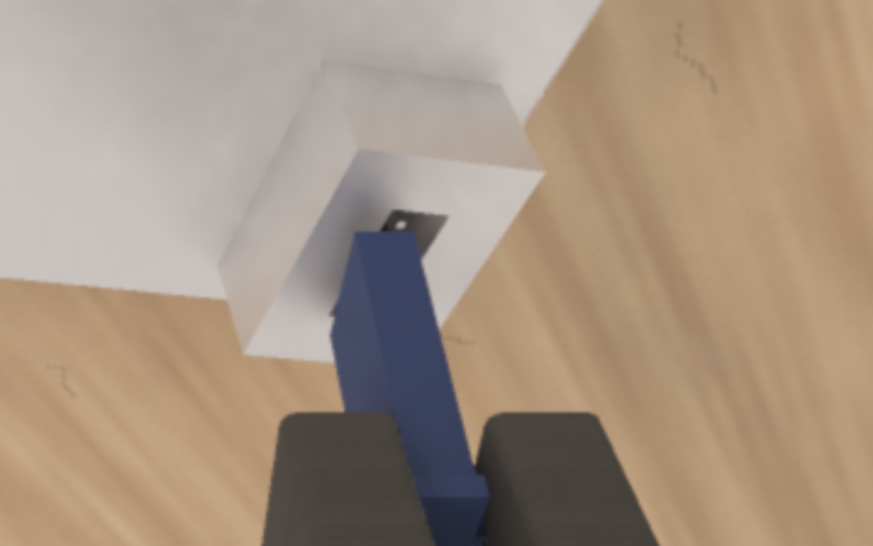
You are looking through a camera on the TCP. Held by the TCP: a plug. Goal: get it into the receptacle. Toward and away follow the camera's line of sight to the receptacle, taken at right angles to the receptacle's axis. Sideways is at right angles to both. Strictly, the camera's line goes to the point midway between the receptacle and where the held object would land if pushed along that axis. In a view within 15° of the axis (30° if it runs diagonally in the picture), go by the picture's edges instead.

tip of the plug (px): (369, 282)
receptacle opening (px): (387, 267)
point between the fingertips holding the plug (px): (424, 484)
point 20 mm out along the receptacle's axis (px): (457, 447)
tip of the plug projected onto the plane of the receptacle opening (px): (365, 270)
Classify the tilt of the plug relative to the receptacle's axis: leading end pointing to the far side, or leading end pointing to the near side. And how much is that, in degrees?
3° to the far side
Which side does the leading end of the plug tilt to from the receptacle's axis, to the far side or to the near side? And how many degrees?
3° to the far side
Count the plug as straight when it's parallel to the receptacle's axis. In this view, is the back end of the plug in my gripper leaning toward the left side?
Yes
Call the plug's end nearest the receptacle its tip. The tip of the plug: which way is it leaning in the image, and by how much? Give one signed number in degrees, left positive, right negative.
-6°
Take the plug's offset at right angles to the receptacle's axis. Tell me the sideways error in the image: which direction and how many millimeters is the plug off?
Left, 1.8 mm
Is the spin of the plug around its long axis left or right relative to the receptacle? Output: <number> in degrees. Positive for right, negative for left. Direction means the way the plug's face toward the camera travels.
-15
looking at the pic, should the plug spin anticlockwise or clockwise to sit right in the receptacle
clockwise
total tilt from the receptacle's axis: 7°
